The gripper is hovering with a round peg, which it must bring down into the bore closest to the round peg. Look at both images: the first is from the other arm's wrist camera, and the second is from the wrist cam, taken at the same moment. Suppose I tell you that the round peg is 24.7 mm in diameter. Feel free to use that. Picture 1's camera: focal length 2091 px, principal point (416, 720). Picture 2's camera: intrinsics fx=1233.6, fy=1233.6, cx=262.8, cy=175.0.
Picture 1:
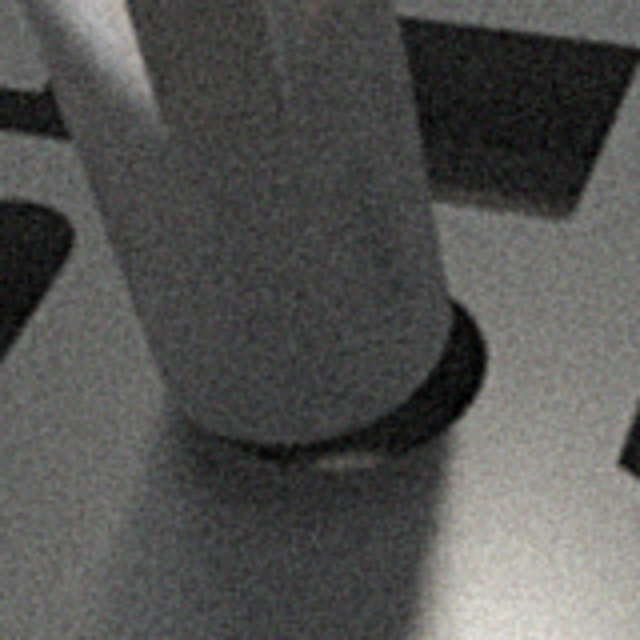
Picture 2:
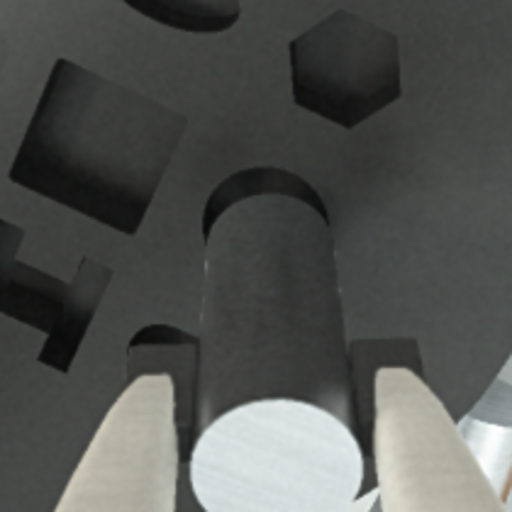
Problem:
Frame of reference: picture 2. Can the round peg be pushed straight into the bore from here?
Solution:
Not yet. Tilt the round peg's tail end 5.9° to the left and 4.4° nearer to the camera, pivoting on its tip. Shift the round peg 2 mm to the left and 2 mm nearer to the camera. Then push it straight in.
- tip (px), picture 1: (301, 327)
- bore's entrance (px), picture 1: (340, 364)
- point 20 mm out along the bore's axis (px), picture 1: (316, 166)
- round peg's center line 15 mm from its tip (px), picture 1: (263, 189)
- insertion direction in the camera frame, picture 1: [0.06, 0.63, 0.78]
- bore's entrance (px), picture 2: (265, 227)
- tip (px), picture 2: (270, 251)
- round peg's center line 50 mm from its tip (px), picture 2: (274, 401)
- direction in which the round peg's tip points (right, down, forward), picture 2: [-0.01, -0.41, 0.91]
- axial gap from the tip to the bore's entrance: 6 mm
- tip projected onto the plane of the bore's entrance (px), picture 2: (272, 240)
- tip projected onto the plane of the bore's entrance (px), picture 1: (308, 379)
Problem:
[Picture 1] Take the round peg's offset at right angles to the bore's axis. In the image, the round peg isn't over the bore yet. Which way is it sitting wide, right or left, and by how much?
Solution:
Left, 3 mm
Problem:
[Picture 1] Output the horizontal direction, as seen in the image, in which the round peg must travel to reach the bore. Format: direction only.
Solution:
right
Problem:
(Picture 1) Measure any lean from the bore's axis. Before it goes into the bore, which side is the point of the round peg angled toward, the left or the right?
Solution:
It's angled toward the right.
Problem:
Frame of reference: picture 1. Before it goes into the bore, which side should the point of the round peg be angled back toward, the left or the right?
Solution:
It should be angled back toward the left.
